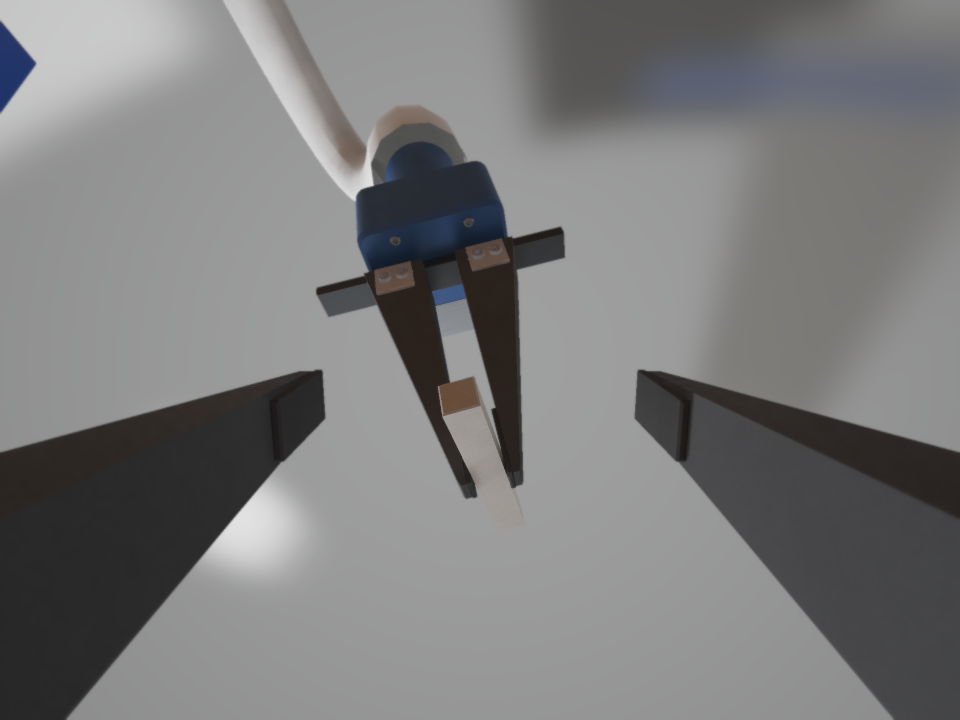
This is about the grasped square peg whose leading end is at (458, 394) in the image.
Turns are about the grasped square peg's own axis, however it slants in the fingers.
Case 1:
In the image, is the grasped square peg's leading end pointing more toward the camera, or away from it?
toward

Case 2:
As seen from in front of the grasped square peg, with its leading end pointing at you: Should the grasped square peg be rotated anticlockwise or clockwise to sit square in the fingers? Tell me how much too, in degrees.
1° anticlockwise

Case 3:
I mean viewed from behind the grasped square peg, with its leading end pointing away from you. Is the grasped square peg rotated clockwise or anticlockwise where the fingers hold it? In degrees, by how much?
1° anticlockwise
